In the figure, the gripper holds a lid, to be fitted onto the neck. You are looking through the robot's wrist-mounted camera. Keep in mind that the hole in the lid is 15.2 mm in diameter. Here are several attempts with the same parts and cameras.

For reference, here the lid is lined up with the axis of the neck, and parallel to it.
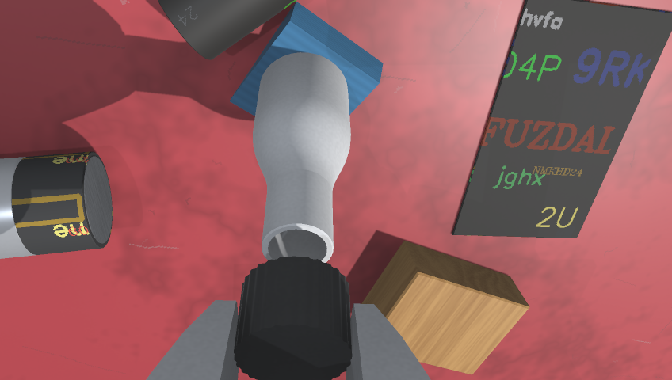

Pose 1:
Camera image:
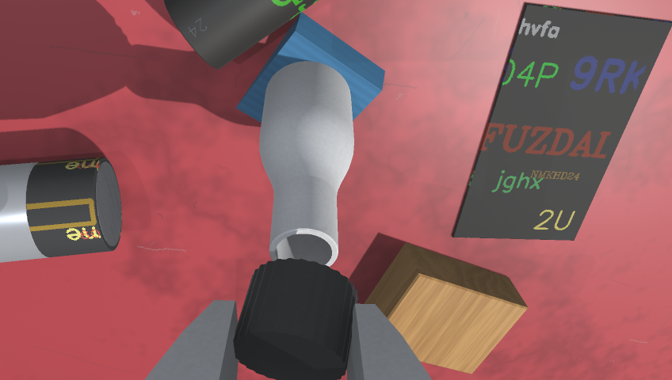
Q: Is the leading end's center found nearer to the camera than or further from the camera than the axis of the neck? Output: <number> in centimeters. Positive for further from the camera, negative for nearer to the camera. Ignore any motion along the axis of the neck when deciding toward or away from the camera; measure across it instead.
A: -0.46
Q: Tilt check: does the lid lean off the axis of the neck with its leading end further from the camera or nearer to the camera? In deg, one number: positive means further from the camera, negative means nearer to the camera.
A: -7
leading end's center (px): (304, 289)
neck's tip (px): (303, 253)

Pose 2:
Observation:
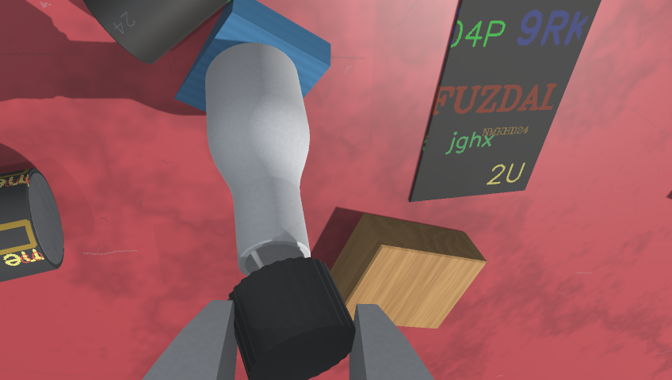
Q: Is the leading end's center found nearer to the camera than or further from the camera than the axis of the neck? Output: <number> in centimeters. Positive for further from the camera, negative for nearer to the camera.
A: -0.25
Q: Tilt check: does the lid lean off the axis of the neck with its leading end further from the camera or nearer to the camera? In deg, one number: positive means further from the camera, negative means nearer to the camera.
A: -1
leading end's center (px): (279, 290)
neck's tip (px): (274, 262)

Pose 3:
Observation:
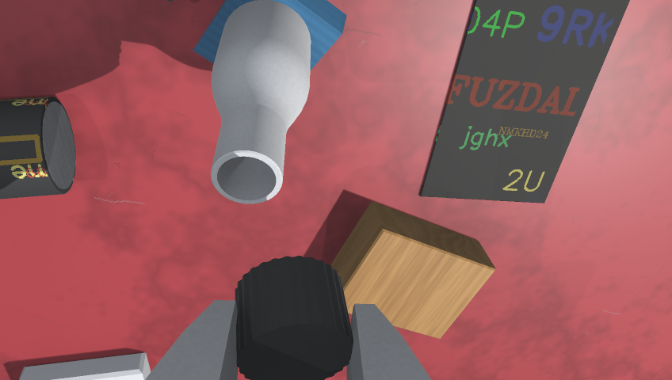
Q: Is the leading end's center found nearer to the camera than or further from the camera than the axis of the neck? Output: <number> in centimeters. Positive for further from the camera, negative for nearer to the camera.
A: 0.84
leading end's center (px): (289, 291)
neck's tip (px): (246, 179)

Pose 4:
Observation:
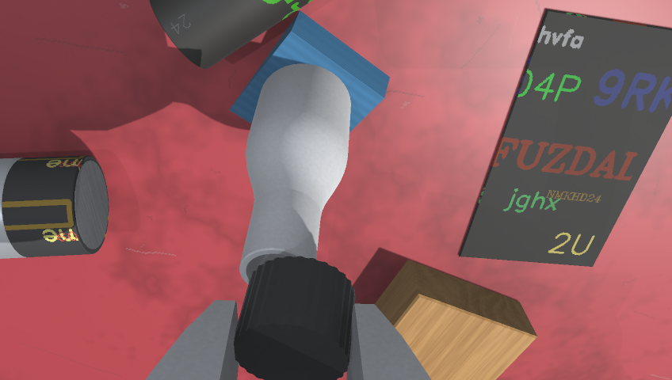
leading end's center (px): (302, 291)
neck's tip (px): (276, 274)

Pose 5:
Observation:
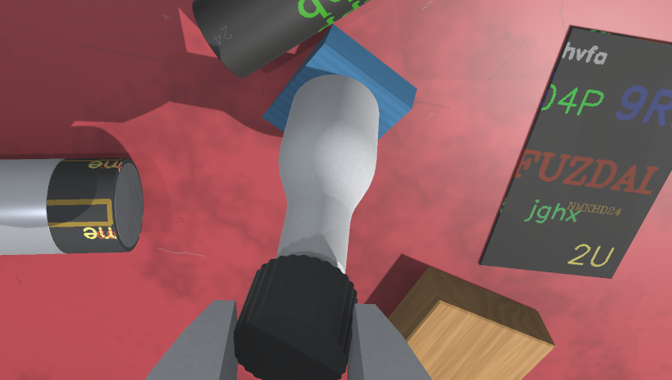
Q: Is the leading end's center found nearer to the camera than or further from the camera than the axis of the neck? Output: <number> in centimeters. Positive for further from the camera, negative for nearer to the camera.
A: -0.30
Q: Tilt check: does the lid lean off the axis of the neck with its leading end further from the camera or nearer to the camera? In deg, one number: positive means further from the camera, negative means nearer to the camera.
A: 4
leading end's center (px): (305, 293)
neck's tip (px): (309, 274)

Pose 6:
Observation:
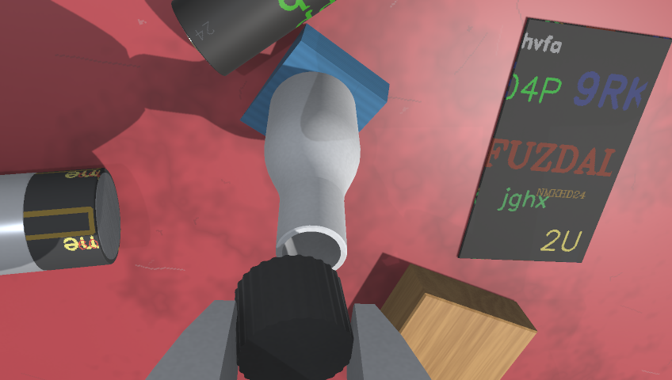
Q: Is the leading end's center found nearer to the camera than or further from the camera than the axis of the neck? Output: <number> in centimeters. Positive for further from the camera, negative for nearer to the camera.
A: 0.07
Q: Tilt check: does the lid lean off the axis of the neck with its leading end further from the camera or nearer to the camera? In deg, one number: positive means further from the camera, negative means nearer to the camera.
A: -1
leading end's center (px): (288, 292)
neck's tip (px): (311, 253)

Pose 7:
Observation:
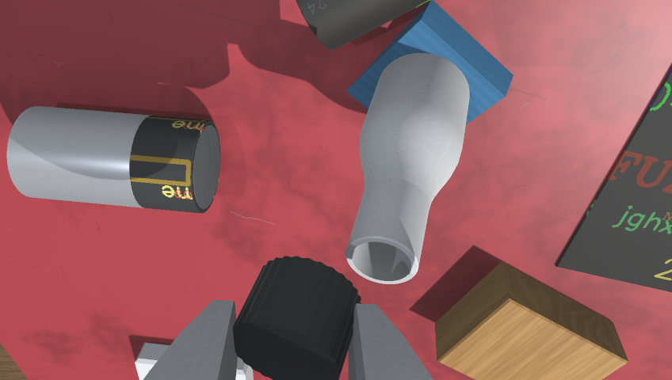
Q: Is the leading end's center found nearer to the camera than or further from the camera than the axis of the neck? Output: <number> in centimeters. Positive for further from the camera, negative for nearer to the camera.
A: 0.21
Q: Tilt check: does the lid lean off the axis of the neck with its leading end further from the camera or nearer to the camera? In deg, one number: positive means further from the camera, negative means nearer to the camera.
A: 0
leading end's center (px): (310, 291)
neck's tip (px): (381, 262)
